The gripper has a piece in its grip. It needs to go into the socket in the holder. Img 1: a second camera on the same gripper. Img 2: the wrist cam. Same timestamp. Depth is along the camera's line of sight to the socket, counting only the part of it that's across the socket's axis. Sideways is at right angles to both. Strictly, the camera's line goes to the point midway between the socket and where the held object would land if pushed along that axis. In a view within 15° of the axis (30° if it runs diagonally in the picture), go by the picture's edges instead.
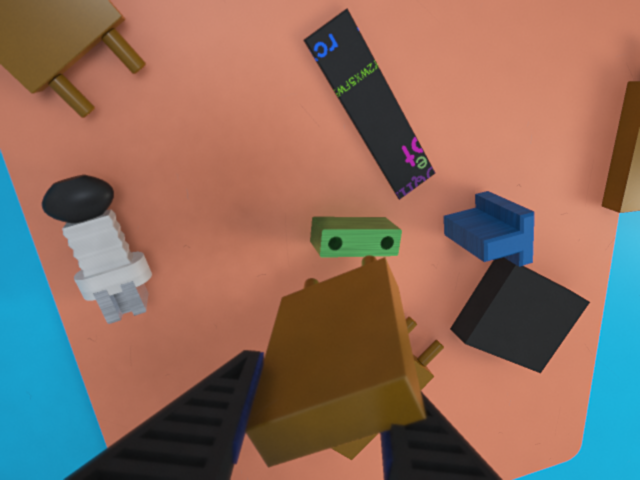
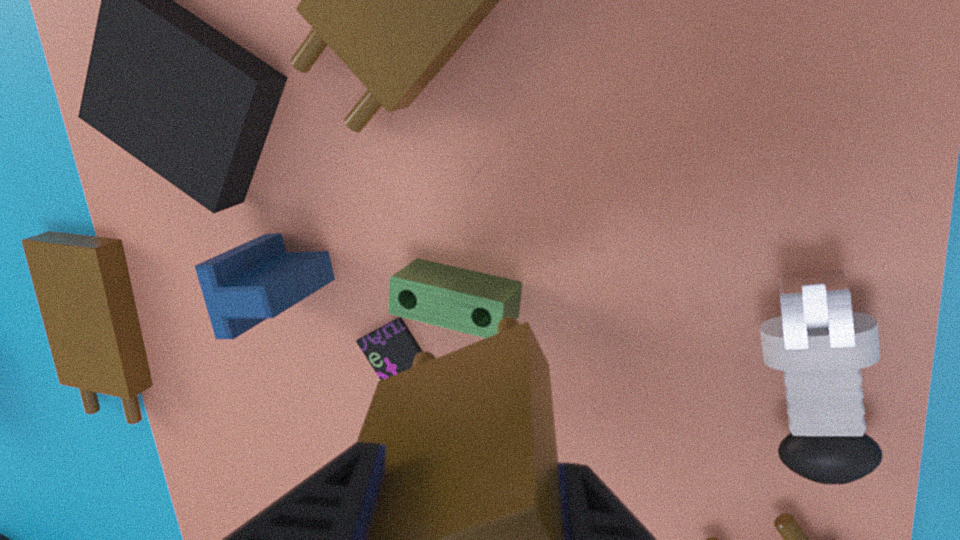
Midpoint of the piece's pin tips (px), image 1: (340, 273)
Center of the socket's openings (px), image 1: (361, 243)
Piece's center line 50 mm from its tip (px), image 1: (337, 344)
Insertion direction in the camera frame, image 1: [-0.27, -0.35, 0.90]
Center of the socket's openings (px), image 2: (443, 308)
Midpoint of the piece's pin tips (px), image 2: (466, 344)
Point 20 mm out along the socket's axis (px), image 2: (415, 334)
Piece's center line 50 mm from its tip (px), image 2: (451, 454)
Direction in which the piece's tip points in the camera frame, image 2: [0.05, -0.36, 0.93]
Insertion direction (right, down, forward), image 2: [0.36, -0.34, 0.87]
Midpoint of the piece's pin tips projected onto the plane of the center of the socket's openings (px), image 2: (497, 310)
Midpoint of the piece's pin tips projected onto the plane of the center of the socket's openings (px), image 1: (324, 251)
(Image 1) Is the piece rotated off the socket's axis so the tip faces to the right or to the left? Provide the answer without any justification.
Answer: Right
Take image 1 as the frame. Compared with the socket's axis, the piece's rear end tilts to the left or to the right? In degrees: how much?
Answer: Left, 19°
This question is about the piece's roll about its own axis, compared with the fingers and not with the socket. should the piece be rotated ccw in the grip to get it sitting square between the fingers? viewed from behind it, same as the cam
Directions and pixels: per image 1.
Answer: no
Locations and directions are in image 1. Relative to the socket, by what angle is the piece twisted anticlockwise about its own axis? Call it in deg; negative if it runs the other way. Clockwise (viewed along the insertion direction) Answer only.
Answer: +30
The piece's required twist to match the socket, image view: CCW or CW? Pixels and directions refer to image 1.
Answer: CW
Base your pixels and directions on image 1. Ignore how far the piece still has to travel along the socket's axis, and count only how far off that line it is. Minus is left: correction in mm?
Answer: 17.6 mm
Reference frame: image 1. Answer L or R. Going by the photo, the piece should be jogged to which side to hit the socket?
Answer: R
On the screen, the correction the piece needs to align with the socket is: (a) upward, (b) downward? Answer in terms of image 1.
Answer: (a) upward
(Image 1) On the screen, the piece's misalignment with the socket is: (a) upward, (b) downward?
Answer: (b) downward
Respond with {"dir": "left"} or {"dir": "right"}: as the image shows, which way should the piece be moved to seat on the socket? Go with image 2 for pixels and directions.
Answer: {"dir": "left"}
